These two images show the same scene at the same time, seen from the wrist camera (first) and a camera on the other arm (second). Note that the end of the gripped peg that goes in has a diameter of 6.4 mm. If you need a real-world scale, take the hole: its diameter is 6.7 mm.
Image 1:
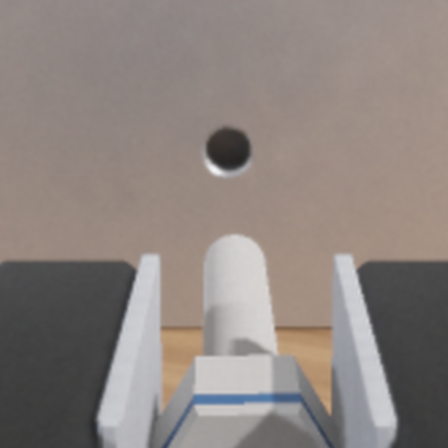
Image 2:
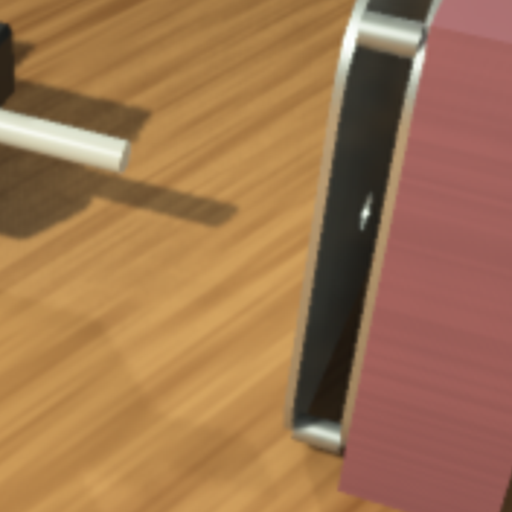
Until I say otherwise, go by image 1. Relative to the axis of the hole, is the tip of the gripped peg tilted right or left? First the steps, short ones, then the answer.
Tip at x=234, y=264
30 mm back along its center line: x=241, y=389
If it were straight, that would be at x=230, y=395
The difference has a component of 11.6 px right
At about 12.64 px/mm, that's 11.6 / 12.64 = 0.9 mm
Its rear end leans asin(0.9 / 30) = 2° that way, so its tip points left
So: Left

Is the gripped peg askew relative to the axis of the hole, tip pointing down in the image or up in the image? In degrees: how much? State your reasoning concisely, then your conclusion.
Tip at x=234, y=264
30 mm back along its center line: x=241, y=389
If it were straight, that would be at x=230, y=395
The difference has a component of 6.4 px up in the image
At about 11.63 px/mm, that's 6.4 / 11.63 = 0.6 mm
Its rear end leans asin(0.6 / 30) = 1° that way, so its tip points down in the image
So: Down, 1°

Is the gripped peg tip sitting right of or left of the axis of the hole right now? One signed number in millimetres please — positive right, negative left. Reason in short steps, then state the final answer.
Tip at x=234, y=264, hole at x=228, y=151
Gap along the axis ≈ 45.0 mm
Pushed straight in, it lands at x=237, y=156
Its miss has a component of 9.3 px right
Scale that way ≈ 6.89 px/mm
Offset = 9.3 / 6.89 = 1.3 mm
So: 1.3

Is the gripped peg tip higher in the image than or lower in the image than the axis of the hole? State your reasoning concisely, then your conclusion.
Tip at x=234, y=264, hole at x=228, y=151
Gap along the axis ≈ 45.0 mm
Pushed straight in, it lands at x=237, y=156
Its miss has a component of 5.3 px down in the image
Scale that way ≈ 6.64 px/mm
Offset = 5.3 / 6.64 = 0.8 mm
So: Lower

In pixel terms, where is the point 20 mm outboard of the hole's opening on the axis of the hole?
x=225, y=190

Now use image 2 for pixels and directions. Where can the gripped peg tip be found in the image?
x=125, y=157

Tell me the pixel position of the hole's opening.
x=357, y=209

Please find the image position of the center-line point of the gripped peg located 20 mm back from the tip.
x=27, y=133

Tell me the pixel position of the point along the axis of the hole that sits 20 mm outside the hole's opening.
x=253, y=182

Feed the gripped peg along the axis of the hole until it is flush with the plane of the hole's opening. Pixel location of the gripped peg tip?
x=355, y=217
